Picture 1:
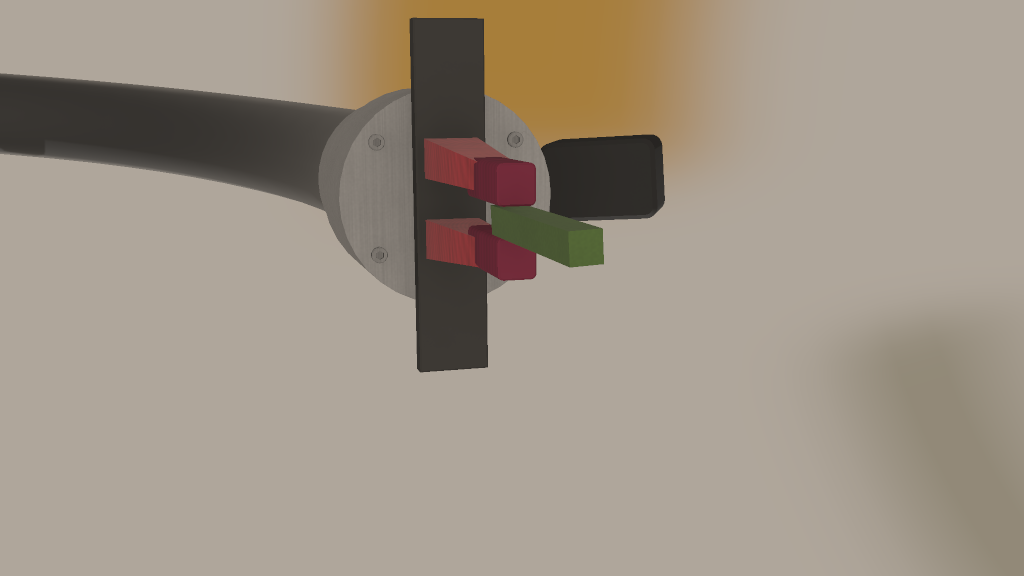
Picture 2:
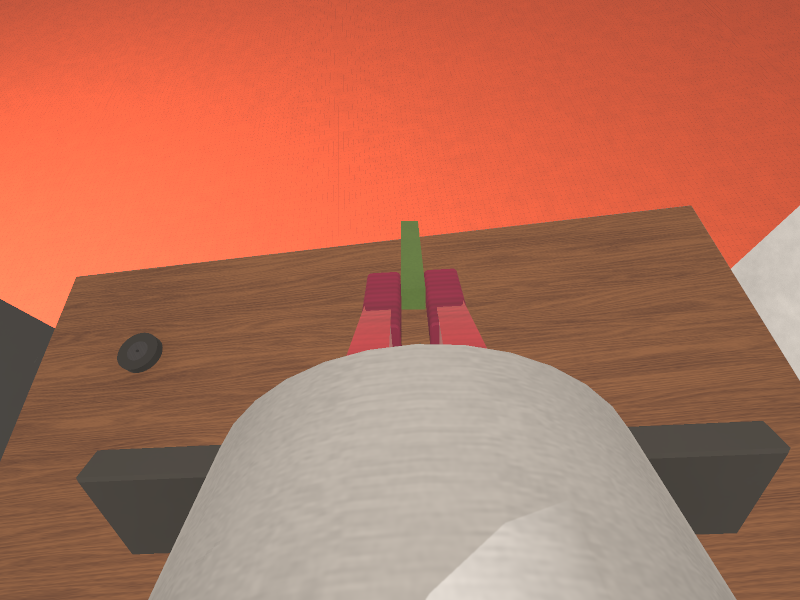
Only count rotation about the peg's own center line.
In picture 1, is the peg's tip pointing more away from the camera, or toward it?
toward
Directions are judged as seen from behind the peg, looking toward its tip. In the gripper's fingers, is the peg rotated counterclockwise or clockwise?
clockwise
